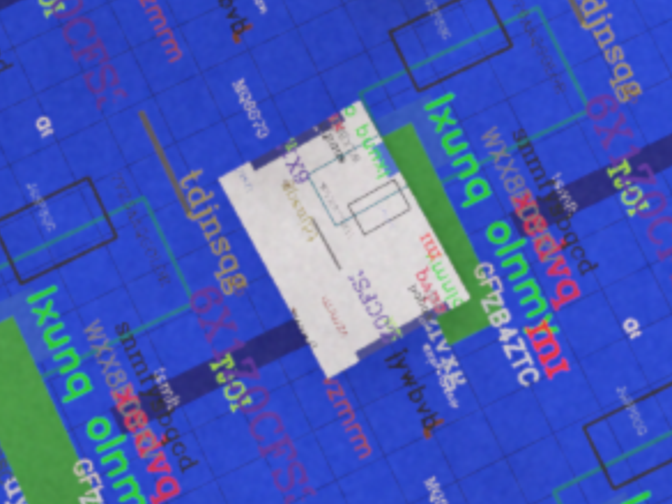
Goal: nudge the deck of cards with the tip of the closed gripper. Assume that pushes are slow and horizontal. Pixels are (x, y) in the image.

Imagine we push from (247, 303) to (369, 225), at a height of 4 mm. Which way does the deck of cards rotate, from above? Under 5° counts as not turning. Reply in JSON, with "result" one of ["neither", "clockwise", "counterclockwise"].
{"result": "neither"}

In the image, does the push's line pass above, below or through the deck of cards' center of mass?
Through it

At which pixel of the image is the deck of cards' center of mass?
(346, 239)

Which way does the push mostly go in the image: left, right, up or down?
right
